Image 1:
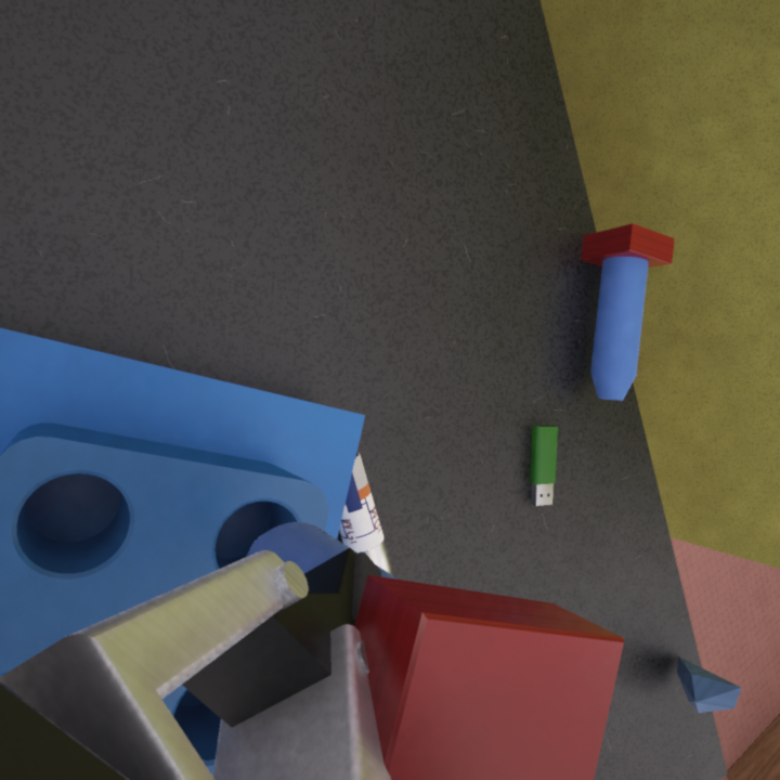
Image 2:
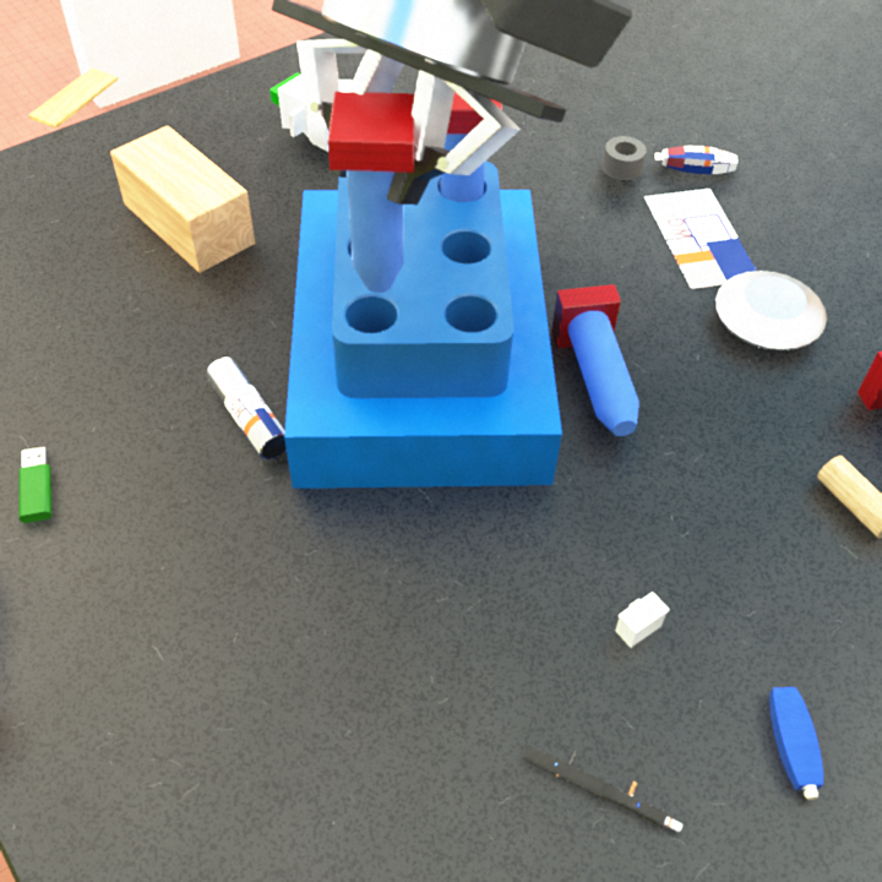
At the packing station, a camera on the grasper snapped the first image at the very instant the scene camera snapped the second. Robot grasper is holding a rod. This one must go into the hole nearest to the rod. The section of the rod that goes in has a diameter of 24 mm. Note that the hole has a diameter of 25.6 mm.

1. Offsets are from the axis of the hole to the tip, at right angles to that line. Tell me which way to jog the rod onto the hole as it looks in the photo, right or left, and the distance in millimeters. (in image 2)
Left, 4.0 millimeters
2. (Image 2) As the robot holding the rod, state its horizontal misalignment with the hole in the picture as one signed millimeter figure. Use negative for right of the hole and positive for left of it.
-4.0 mm
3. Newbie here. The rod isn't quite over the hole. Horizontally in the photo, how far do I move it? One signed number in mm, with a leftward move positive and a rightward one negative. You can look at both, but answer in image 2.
+4.0 mm
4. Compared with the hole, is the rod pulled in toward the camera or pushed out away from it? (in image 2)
Pulled in
